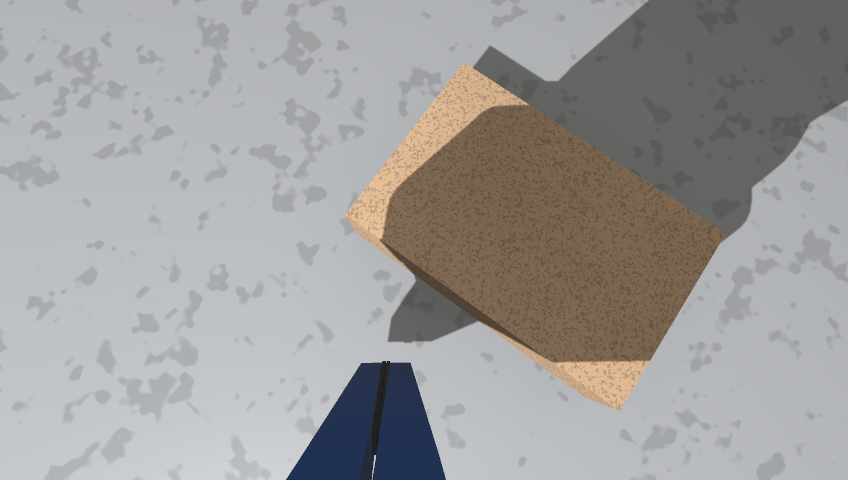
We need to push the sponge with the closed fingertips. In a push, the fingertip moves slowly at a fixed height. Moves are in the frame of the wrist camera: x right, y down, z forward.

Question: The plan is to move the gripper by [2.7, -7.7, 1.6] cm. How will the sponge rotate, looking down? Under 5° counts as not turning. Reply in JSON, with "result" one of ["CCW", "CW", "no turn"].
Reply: {"result": "CW"}

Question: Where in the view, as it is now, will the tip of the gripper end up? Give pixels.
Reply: [464, 147]

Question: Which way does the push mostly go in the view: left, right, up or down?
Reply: up
